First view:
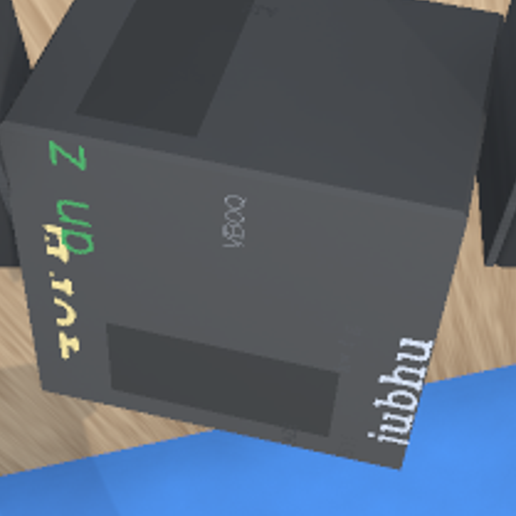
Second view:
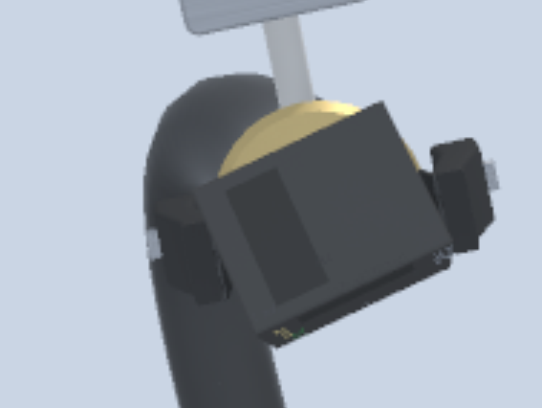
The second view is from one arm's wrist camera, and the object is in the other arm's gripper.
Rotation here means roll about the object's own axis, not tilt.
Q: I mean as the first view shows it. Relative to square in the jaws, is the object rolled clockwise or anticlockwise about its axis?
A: Clockwise
